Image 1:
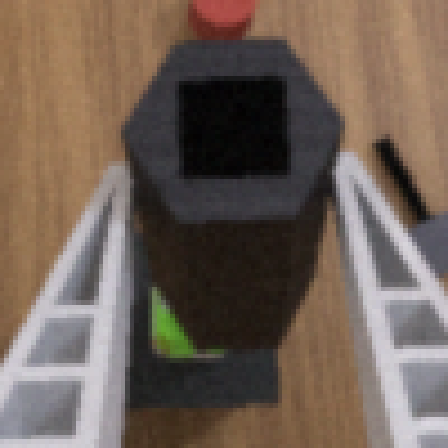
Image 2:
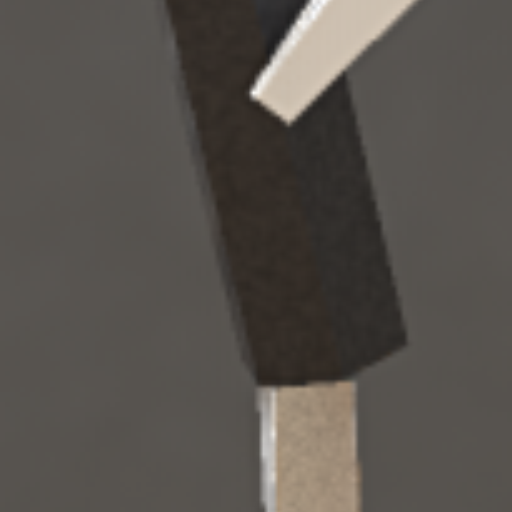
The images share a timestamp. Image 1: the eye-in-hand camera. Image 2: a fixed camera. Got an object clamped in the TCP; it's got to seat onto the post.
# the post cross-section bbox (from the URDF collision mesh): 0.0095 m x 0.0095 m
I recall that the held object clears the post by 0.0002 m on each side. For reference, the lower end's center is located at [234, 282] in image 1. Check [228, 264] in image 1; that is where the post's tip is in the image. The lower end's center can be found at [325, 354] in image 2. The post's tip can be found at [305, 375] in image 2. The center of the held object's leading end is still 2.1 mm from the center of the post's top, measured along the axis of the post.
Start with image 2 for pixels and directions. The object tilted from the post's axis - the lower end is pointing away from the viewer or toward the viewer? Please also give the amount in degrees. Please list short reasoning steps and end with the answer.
If it were straight, the object would be seen about 76° from end-on
It's seen about 70° from end-on
Its top leans 76 - 70 = 6° toward the viewer, so its lower end points away from the viewer
Answer: 6° away

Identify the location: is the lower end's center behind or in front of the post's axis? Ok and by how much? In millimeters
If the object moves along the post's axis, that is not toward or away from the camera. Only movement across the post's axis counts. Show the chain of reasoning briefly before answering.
Lower end at [325, 354], post at [305, 375]
Gap along the axis ≈ 2.1 mm
Pushed straight on, it lands at [326, 372]
Its miss has a component of 1.9 px away from the viewer
Scale that way ≈ 2.15 px/mm
Offset = 1.9 / 2.15 = 0.9 mm
Answer: 0.9 mm behind

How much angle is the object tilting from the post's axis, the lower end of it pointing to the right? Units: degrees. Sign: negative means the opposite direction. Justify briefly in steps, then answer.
Lower end at [325, 354]
30 mm back along its center line: [265, 104]
If it were straight, that would be at [311, 91]
The difference has a component of 46.6 px to the left
At about 9.06 px/mm, that's 46.6 / 9.06 = 5.1 mm
Its top leans asin(5.1 / 30) = 10° that way, so its lower end points to the right
Answer: +10
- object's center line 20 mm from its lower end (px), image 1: [233, 230]
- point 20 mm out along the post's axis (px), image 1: [243, 244]
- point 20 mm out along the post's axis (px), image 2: [296, 200]
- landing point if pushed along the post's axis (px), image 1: [232, 284]
